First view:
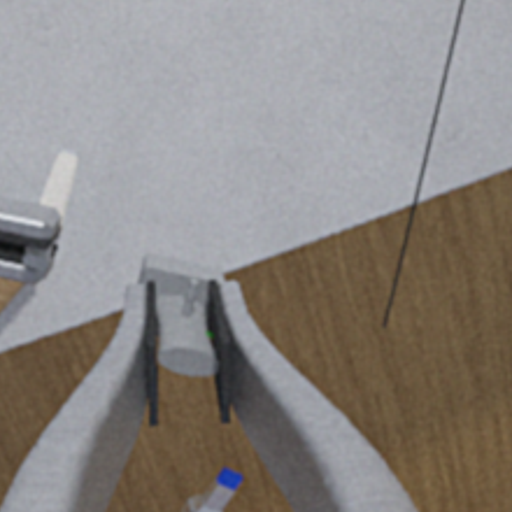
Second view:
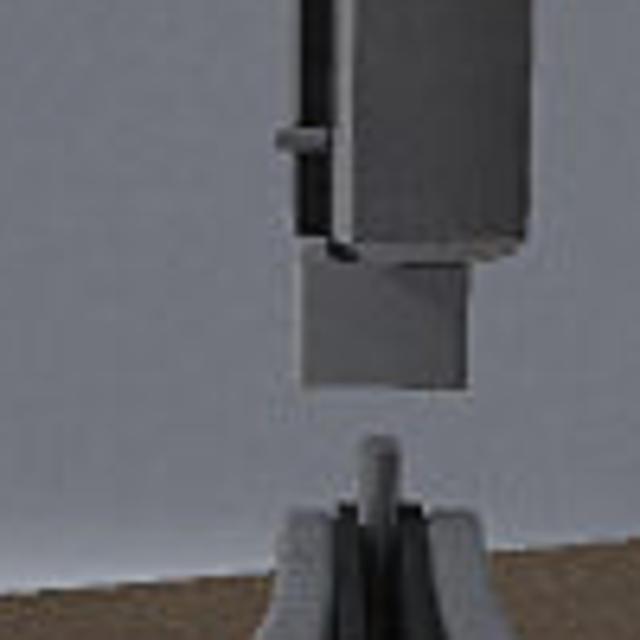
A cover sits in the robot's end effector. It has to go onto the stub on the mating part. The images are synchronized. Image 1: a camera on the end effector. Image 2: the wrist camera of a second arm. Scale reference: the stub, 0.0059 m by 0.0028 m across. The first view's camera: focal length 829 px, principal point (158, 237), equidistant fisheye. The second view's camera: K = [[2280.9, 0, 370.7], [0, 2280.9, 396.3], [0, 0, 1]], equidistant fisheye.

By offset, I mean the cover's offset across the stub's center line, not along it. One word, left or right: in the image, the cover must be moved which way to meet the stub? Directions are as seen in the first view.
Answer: left
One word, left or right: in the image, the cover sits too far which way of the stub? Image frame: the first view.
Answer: right
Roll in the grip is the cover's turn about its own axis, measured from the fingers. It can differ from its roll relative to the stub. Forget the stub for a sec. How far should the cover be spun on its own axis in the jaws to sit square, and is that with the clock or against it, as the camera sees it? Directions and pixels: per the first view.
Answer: 16 degrees against the clock
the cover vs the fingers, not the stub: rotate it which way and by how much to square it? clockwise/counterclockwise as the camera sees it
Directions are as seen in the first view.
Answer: counterclockwise, 16°
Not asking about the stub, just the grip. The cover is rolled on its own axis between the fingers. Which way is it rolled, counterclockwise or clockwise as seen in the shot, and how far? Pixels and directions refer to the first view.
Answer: Clockwise, 16°
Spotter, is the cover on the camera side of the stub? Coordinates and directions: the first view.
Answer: No
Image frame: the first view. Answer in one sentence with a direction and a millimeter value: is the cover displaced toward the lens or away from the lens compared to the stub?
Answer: It is displaced 5.0 mm away from the lens.
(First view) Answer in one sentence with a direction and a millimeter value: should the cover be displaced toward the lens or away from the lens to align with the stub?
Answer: It should be displaced 5.0 mm toward the lens.
